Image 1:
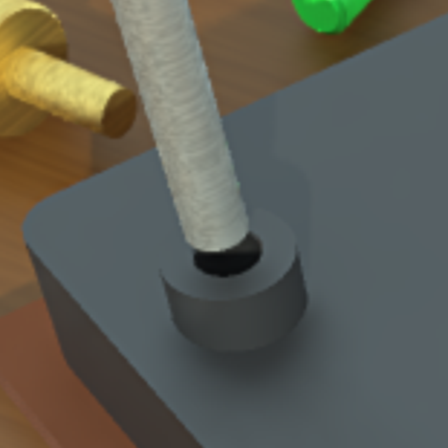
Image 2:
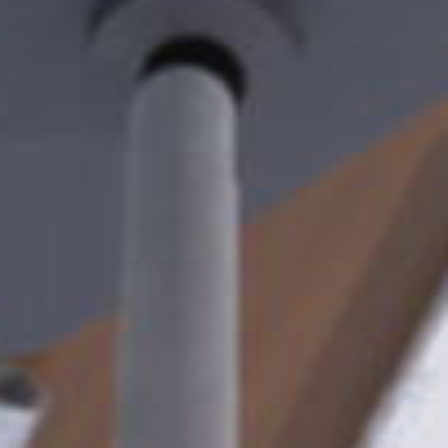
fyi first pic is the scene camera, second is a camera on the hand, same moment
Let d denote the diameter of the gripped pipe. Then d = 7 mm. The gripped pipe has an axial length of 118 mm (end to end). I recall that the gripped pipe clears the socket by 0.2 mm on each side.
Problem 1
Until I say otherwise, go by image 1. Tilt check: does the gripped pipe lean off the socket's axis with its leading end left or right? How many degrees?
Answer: Right, 2°
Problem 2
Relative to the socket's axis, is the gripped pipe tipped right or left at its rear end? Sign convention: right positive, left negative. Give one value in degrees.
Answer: -2
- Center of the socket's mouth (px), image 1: (227, 251)
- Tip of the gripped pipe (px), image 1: (216, 228)
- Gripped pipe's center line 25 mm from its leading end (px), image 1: (161, 40)
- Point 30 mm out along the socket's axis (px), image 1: (172, 21)
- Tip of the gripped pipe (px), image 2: (182, 113)
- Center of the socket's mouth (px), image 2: (191, 84)
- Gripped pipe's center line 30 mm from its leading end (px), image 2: (176, 364)
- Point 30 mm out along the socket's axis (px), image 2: (175, 313)
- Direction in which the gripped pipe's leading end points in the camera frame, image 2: [0.00, -0.35, 0.94]
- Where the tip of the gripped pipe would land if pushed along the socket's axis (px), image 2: (183, 93)
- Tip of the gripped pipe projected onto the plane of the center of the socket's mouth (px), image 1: (221, 248)
